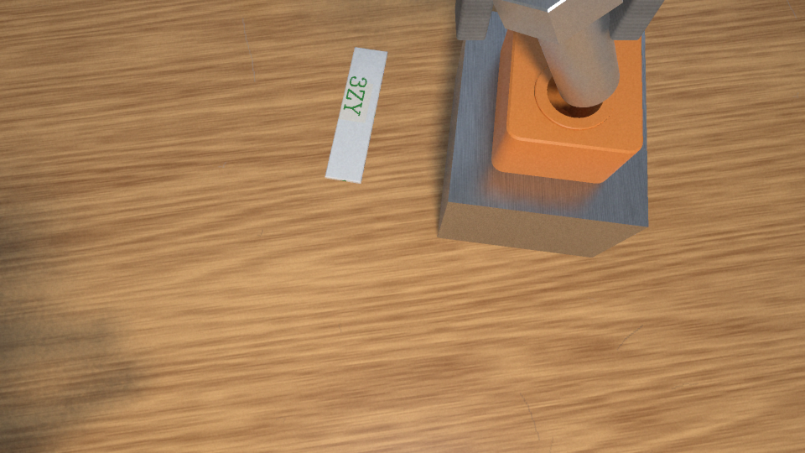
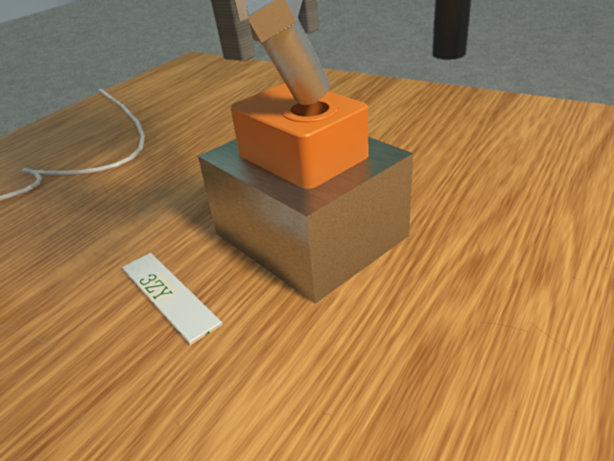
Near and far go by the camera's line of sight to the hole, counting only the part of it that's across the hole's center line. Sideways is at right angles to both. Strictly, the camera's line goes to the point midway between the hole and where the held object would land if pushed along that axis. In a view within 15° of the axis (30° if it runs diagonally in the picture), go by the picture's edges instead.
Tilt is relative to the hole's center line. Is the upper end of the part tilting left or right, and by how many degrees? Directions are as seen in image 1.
Left, 24 degrees

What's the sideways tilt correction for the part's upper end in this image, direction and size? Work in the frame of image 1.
Right, 24°

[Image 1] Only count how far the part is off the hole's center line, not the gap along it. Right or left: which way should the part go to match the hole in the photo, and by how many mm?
Left, 1.7 mm

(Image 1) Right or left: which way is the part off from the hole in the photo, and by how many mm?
Right, 1.7 mm

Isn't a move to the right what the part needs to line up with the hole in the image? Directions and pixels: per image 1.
No

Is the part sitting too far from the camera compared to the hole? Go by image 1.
No

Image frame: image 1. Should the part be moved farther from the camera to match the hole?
Yes

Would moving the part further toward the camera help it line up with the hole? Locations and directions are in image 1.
No
